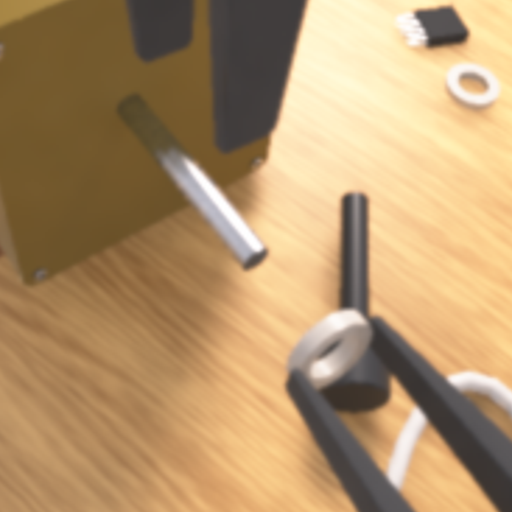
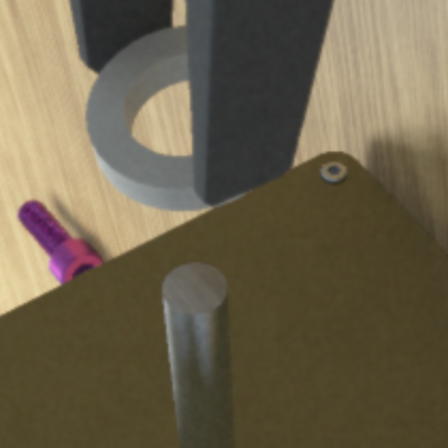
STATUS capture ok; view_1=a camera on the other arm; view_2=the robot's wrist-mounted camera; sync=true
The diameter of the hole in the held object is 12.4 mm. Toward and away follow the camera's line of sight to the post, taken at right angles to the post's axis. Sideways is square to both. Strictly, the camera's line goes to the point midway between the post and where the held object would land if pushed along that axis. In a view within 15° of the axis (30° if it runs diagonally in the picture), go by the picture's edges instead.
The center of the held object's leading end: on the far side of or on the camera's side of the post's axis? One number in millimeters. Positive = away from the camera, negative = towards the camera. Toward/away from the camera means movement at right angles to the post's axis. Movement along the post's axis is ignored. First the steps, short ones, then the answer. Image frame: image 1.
Image 1: leading end at (323, 344), post at (256, 259)
Image 2: leading end at (193, 129), post at (194, 288)
Let g be the gap along the axis, d the offset away from image 1's camera, and s the offset to the right in image 1
s ≈ -0.3 mm
In image 1 it looks 23.3 mm out along the axis: 0.92 g + 0.4 d = 23.3
In image 2 it looks 1.1 mm across the axis (right is positive): 0.62 d - 0.79 s = 1.1
Solving: g = 24.7 mm, d = 1.4 mm
Answer: 1.4
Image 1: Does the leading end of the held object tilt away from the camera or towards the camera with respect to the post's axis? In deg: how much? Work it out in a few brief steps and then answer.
If it were straight, the held object would be seen about 73° from end-on
It's seen about 65° from end-on
Its tail end leans 73 - 65 = 8° towards the camera, so its leading end points away from the camera
Answer: 8° away
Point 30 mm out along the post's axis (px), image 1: (338, 359)
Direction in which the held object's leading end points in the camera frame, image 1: [-0.53, -0.61, 0.59]
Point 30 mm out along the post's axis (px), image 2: (179, 98)
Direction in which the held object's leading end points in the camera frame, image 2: [0.15, 0.50, 0.85]
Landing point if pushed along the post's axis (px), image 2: (203, 282)
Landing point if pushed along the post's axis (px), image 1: (256, 262)
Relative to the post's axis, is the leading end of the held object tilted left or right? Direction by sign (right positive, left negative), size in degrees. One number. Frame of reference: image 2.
6
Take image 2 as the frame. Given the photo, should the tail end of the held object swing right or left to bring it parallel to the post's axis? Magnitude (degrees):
6° right
